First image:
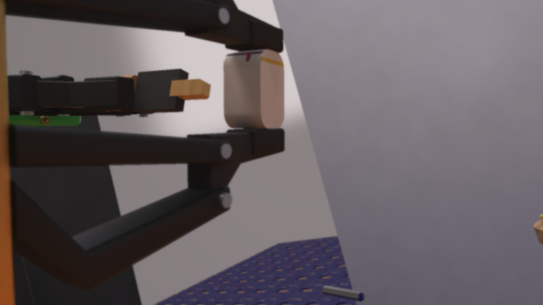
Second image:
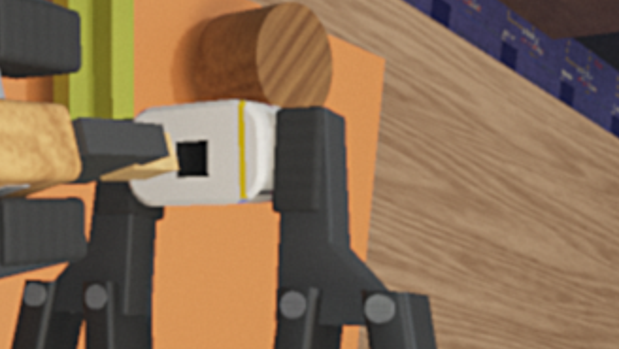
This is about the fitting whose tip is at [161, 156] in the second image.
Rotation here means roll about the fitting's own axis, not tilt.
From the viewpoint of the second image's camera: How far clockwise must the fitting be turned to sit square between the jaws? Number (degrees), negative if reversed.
14
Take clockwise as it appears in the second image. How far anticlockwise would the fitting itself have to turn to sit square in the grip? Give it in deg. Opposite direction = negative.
-14
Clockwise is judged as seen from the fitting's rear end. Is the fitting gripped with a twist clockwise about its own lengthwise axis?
no
